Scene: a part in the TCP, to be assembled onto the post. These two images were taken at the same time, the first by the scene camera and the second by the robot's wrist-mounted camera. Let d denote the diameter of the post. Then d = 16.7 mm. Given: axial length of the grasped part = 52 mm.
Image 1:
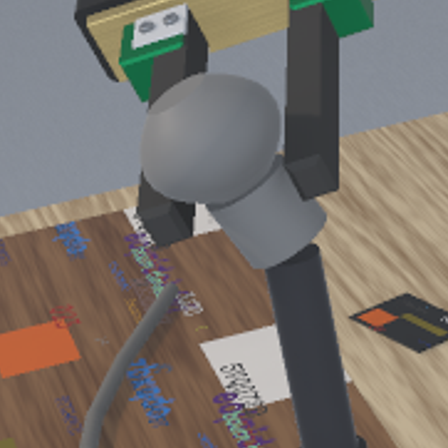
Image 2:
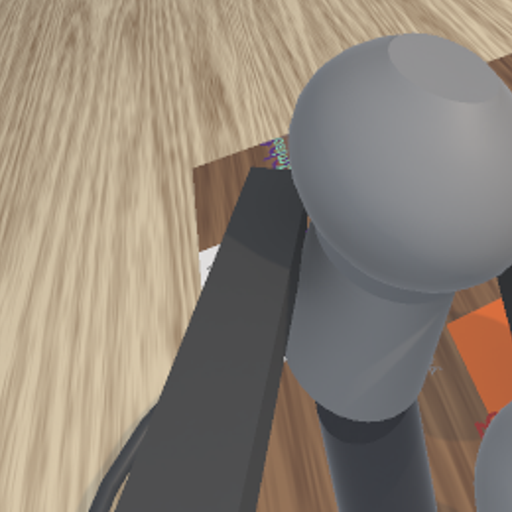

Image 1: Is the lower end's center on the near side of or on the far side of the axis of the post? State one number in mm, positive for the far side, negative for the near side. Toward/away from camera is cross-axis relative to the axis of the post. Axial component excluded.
-3.7

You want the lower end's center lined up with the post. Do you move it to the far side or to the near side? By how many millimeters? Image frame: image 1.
Far side, 3.7 mm

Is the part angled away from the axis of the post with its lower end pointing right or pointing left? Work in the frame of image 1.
Right

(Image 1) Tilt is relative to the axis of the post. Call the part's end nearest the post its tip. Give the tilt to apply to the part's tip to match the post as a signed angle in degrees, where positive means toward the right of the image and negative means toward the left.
-25°
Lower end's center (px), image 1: (289, 240)
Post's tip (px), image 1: (290, 253)
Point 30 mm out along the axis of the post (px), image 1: (271, 156)
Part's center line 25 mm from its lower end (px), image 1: (236, 172)
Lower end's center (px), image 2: (354, 338)
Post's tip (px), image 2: (364, 386)
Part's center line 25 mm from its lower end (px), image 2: (395, 212)
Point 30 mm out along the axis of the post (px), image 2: (334, 233)
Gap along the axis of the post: 5.5 mm
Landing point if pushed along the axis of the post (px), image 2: (359, 364)
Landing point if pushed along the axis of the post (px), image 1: (293, 257)
